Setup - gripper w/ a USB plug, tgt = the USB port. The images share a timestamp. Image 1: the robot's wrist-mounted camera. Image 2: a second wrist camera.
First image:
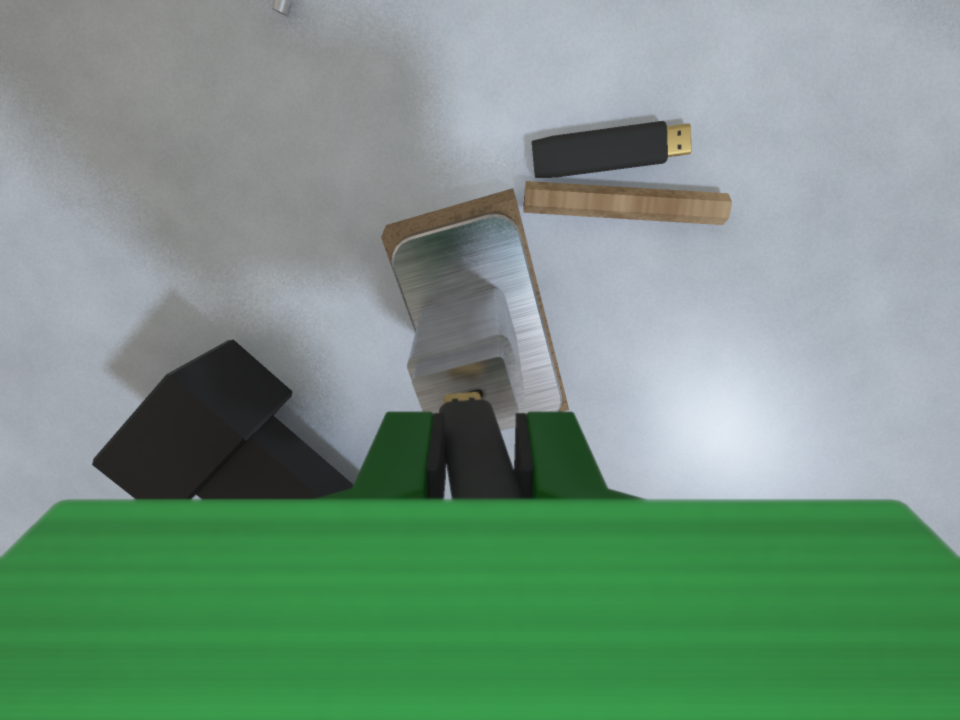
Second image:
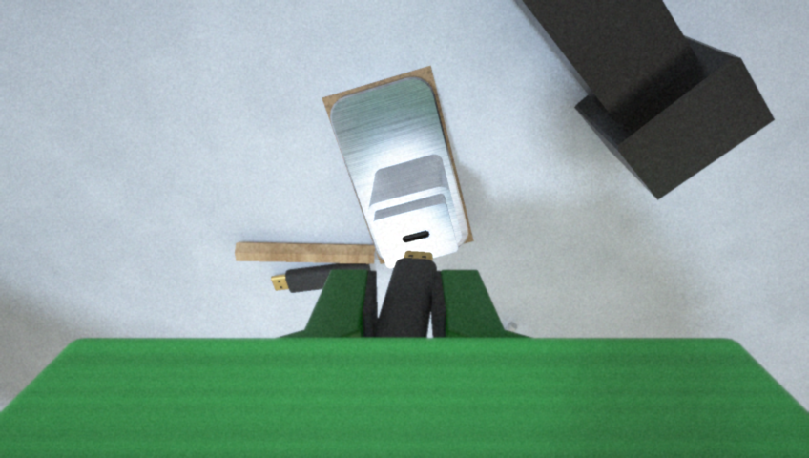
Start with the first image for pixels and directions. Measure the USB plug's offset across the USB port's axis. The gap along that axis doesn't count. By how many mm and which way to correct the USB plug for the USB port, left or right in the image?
1 mm right

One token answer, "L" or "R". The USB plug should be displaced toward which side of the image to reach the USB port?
R

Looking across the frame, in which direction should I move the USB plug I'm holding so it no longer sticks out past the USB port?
To the right.

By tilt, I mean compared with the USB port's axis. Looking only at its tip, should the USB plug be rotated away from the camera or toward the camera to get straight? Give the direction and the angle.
Toward the camera, 3°

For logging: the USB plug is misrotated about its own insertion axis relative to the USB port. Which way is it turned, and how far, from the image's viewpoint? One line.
clockwise 16 degrees

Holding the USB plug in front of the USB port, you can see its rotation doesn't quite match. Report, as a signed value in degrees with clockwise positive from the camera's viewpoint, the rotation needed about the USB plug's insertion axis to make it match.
-16 degrees

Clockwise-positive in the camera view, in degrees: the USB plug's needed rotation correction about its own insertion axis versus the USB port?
-16°

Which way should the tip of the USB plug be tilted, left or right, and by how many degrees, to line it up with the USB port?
Right, 8 degrees

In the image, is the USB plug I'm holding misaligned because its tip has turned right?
No

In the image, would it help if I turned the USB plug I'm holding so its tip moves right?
Yes

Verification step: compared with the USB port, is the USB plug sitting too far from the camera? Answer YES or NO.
NO

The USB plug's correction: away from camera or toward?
Away from the camera.
